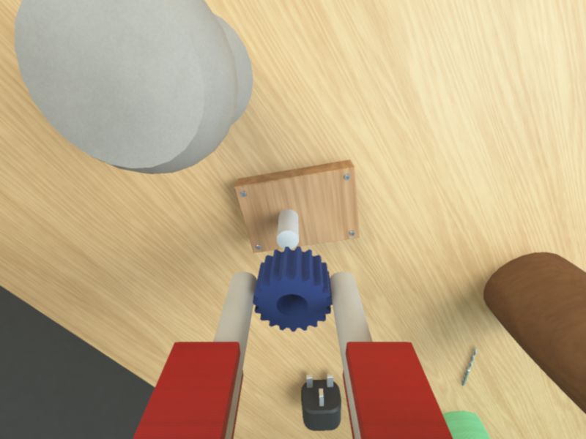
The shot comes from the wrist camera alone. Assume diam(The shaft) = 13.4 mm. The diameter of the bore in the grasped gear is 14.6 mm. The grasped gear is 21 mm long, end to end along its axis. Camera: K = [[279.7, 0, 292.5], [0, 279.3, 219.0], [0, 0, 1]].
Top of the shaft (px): [287, 240]
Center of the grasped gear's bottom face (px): [293, 274]
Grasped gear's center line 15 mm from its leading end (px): [292, 295]
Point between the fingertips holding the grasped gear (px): [293, 280]
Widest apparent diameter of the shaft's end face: 22 px
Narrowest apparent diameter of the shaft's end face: 19 px
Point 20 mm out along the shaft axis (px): [287, 260]
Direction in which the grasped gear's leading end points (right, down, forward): [0.04, -0.51, 0.86]
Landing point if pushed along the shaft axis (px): [293, 245]
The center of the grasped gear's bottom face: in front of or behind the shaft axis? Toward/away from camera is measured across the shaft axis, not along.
Behind
